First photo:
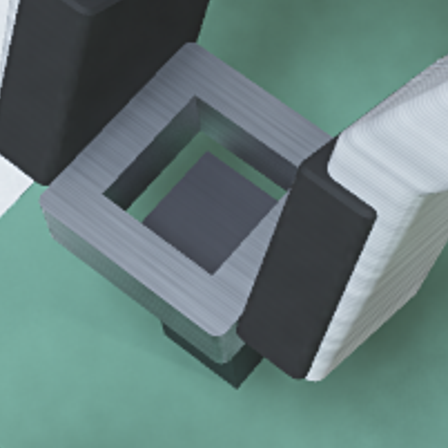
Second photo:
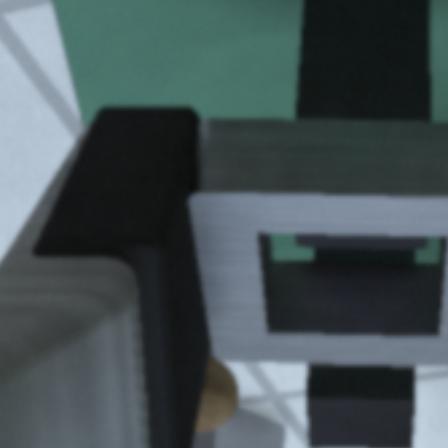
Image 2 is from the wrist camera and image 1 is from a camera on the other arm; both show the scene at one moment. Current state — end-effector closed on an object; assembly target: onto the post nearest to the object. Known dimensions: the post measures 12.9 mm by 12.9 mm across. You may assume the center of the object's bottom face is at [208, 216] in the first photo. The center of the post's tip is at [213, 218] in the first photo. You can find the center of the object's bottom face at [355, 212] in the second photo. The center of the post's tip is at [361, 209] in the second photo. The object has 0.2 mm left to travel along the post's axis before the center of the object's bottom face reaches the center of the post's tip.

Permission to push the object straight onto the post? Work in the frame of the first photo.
Yes. It's lined up and straight, so push it straight on.
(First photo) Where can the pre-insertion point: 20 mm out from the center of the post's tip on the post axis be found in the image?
[201, 135]
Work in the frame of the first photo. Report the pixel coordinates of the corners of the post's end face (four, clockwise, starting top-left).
[207, 150], [290, 209], [220, 288], [137, 226]
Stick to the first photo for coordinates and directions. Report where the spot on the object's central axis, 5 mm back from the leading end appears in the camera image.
[205, 197]
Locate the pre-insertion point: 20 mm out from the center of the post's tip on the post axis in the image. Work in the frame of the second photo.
[356, 398]
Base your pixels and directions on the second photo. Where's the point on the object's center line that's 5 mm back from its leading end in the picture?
[354, 255]
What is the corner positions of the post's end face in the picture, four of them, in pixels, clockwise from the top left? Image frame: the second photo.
[290, 165], [432, 168], [426, 249], [296, 247]
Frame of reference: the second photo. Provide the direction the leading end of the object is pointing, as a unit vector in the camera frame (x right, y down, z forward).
[0.03, -0.77, 0.64]
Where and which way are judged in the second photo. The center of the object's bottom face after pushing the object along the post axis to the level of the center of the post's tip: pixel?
[355, 210]
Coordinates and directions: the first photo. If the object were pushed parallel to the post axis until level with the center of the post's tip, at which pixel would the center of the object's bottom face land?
[208, 216]
